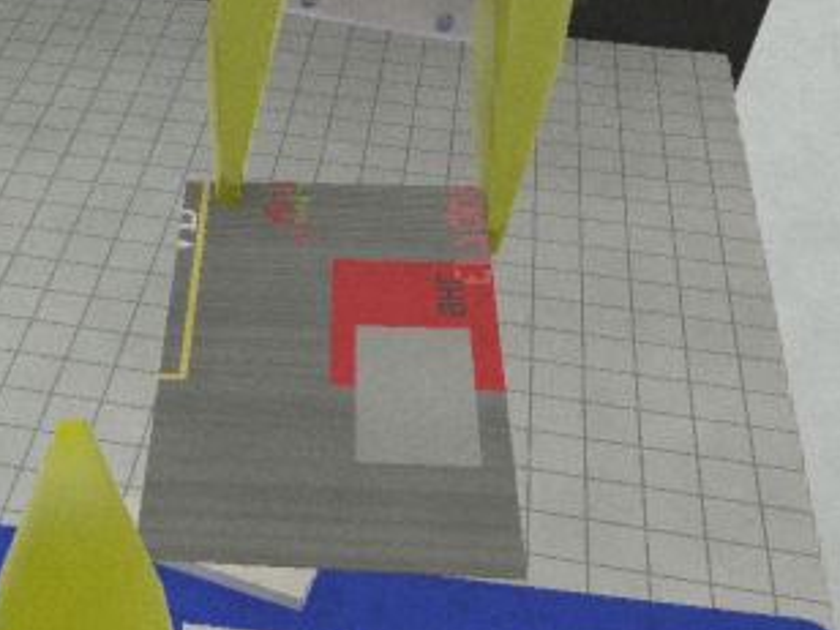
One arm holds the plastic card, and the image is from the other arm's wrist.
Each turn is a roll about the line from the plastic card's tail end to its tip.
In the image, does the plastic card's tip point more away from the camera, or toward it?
Toward
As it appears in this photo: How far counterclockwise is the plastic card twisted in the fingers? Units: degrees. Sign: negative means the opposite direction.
7
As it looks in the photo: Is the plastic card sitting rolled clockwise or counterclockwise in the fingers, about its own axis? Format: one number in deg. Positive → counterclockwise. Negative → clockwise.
7
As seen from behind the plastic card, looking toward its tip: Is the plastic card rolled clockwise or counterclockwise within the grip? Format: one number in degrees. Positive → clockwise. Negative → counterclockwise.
7
